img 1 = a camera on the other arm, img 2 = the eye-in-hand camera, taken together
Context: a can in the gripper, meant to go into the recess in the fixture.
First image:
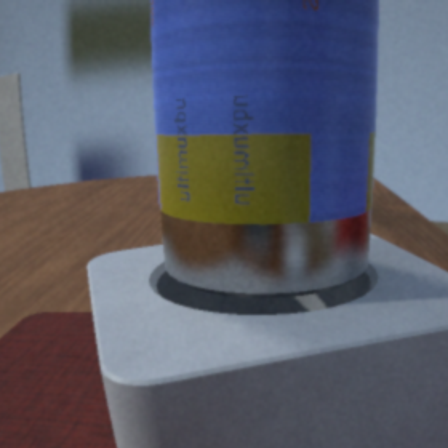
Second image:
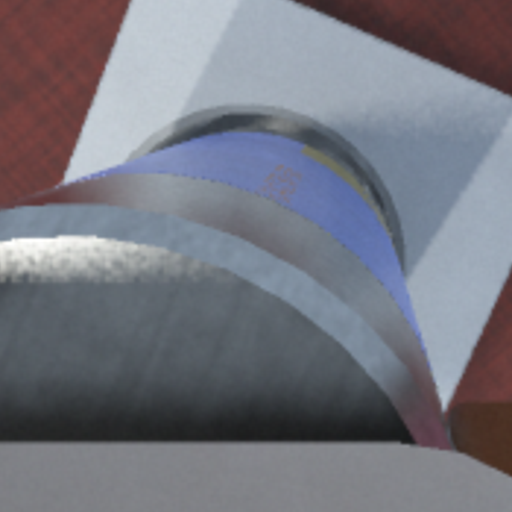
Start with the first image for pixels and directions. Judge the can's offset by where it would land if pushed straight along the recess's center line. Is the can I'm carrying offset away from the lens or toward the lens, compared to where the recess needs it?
It's offset toward the lens.
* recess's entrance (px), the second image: (248, 263)
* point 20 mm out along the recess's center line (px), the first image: (262, 204)
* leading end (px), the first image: (266, 263)
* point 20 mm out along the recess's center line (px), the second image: (237, 283)
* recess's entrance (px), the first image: (263, 269)
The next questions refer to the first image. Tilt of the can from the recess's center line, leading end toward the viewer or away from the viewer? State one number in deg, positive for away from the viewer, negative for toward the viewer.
0
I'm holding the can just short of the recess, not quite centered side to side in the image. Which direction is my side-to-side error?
Rightward.
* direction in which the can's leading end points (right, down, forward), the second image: [0.00, -0.15, 0.99]
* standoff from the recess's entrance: 2.4 mm
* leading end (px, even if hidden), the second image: (255, 267)
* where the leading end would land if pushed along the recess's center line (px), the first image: (266, 271)
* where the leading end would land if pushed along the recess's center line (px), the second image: (256, 264)
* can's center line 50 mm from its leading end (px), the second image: (223, 329)
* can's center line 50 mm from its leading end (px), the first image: (265, 90)
